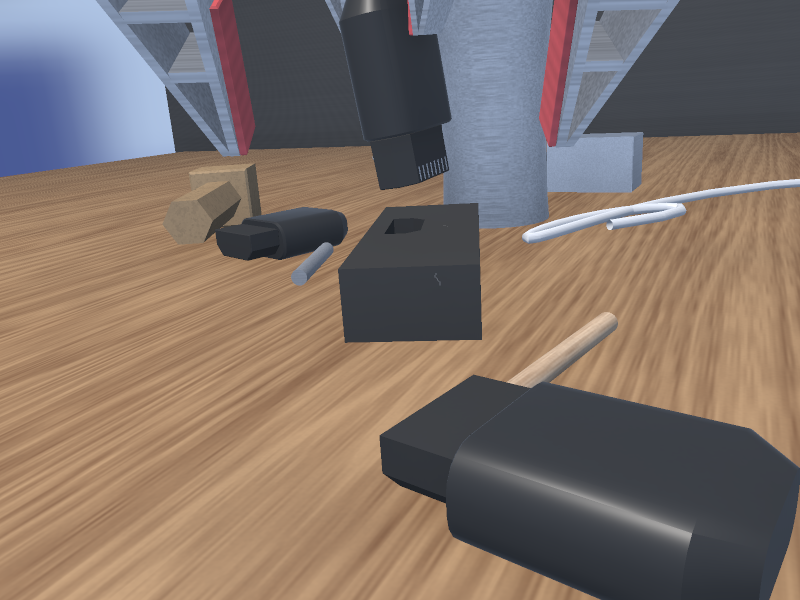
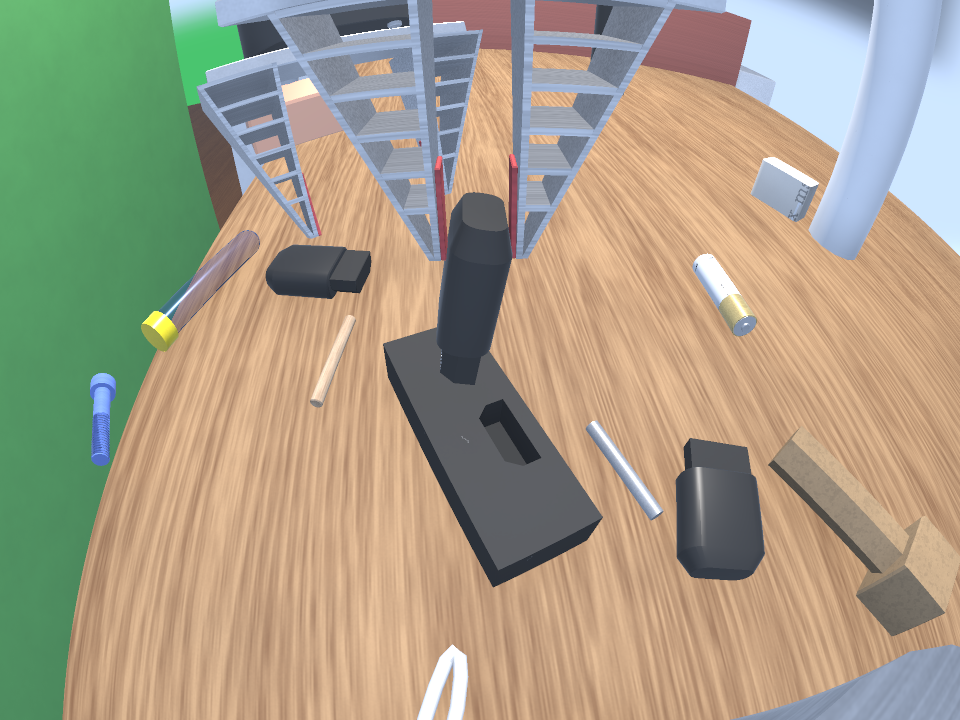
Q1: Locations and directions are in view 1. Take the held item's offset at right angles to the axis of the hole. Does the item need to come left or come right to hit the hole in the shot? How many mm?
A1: Left, 4.5 mm
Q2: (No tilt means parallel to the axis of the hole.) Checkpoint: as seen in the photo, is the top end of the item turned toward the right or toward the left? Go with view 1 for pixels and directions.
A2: left
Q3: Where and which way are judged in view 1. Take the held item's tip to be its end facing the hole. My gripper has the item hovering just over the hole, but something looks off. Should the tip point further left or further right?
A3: Further left.
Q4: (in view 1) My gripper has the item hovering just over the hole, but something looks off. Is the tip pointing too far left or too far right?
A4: Too far right.
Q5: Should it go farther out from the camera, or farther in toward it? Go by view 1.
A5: Farther out from the camera, 21.9 mm.
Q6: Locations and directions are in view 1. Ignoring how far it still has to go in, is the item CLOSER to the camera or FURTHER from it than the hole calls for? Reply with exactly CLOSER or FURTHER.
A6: CLOSER
